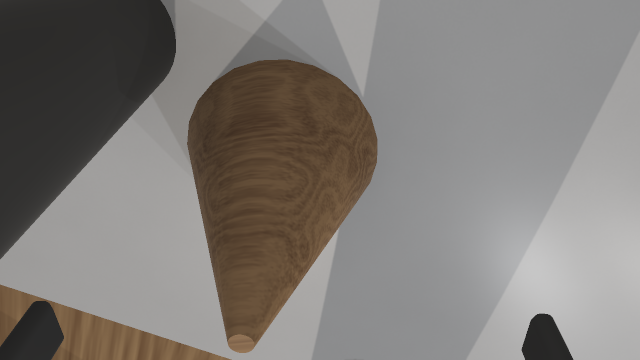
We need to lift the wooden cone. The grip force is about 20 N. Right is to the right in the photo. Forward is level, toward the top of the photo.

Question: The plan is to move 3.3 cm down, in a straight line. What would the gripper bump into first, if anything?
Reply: Nothing
